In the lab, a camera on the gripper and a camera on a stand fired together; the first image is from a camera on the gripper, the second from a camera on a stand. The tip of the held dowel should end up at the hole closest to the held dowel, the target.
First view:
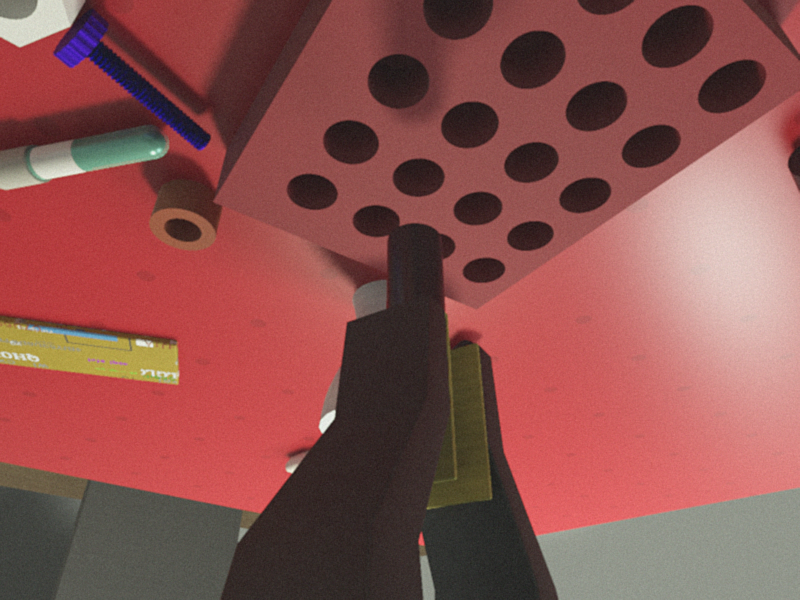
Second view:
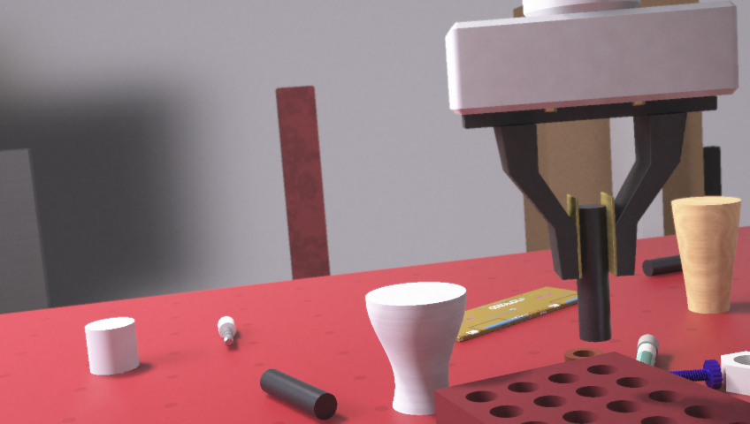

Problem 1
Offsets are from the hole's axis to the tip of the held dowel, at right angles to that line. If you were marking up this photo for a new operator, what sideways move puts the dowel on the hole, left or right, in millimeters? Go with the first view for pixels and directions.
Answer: Right, 1.4 mm

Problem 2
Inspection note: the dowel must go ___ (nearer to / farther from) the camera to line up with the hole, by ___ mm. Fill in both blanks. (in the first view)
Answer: Farther from, 1.9 mm
